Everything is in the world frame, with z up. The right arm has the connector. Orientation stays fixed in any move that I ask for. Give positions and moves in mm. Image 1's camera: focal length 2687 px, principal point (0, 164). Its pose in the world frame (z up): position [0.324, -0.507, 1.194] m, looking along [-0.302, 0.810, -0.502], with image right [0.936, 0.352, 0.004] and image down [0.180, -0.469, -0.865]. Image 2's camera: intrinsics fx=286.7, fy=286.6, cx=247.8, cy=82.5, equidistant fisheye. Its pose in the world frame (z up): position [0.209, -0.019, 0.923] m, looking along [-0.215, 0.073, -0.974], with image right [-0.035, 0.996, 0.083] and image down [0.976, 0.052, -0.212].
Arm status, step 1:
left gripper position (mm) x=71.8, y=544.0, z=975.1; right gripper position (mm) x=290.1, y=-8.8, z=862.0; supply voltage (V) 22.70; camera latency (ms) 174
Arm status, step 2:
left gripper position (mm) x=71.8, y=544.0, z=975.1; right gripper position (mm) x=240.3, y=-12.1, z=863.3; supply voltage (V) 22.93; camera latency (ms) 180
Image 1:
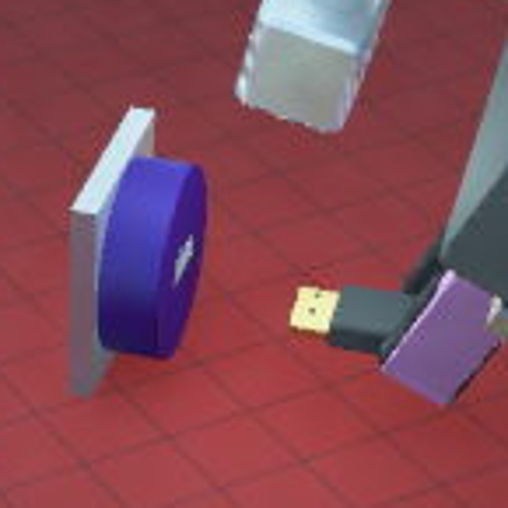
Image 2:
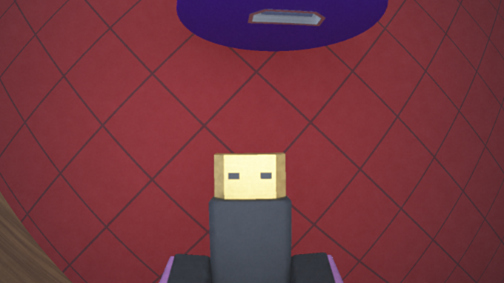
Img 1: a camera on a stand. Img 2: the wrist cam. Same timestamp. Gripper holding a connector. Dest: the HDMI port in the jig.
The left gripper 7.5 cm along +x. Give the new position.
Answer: x=146.8, y=544.0, z=975.1
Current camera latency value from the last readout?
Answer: 180 ms
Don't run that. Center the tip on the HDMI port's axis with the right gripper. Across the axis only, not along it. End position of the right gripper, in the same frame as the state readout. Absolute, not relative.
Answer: x=239.9, y=-3.9, z=865.9
